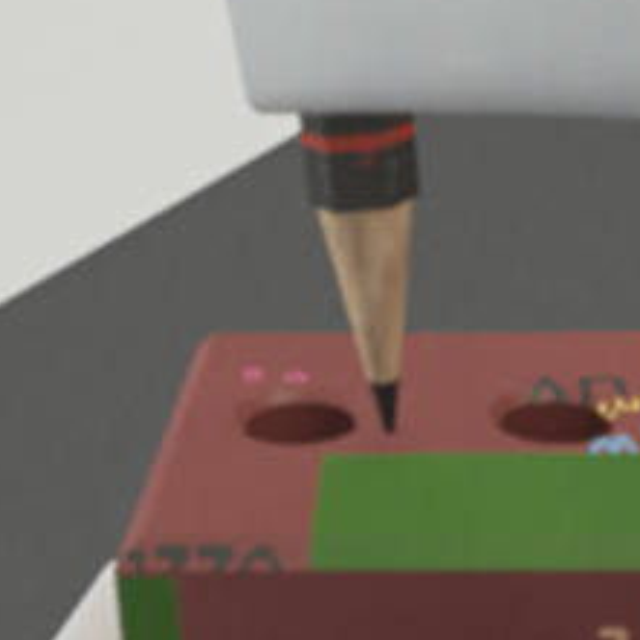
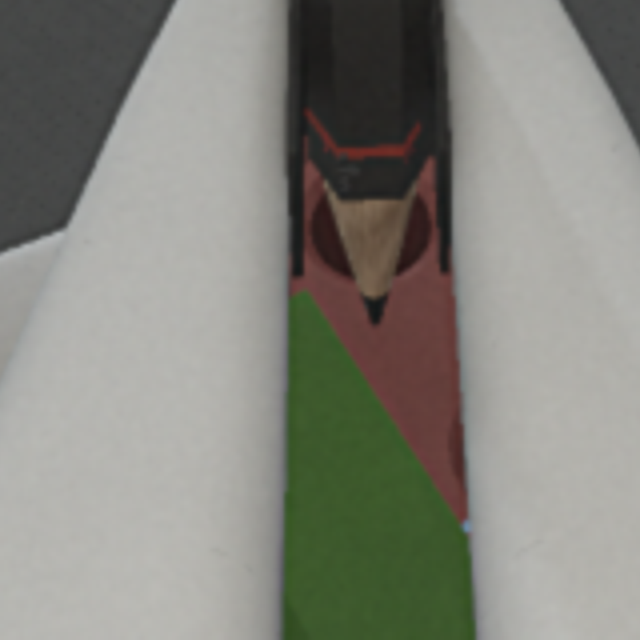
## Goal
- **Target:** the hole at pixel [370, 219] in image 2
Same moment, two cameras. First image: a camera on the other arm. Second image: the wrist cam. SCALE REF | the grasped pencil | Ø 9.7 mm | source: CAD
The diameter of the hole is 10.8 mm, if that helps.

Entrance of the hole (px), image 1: [300, 415]
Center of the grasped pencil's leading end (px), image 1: [389, 432]
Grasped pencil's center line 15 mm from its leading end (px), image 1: [373, 277]
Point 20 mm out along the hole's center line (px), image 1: [291, 214]
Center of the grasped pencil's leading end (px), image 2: [375, 320]
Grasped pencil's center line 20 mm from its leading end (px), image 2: [371, 173]
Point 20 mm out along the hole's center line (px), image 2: [368, 89]
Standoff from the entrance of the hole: 0.5 mm
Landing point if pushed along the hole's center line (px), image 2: [375, 323]
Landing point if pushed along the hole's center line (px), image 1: [389, 437]
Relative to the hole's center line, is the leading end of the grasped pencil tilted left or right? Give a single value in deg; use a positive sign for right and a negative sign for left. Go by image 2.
+0.4
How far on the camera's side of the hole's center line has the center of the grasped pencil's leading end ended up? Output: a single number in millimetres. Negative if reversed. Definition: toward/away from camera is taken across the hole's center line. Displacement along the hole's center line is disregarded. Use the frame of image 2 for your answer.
+10.0
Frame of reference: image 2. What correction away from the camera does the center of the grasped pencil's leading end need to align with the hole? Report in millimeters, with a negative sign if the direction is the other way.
+10.0
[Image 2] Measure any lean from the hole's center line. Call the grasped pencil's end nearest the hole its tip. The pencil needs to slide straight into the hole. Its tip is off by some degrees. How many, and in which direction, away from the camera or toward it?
5.3 degrees, toward the camera.
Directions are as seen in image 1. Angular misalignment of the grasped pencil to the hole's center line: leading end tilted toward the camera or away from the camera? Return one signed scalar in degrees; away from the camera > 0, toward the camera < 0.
-2.7
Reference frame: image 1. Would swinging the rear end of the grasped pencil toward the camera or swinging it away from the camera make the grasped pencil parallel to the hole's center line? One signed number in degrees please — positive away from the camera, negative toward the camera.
-2.7
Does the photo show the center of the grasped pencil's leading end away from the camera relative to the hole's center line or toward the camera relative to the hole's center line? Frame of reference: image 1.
Toward
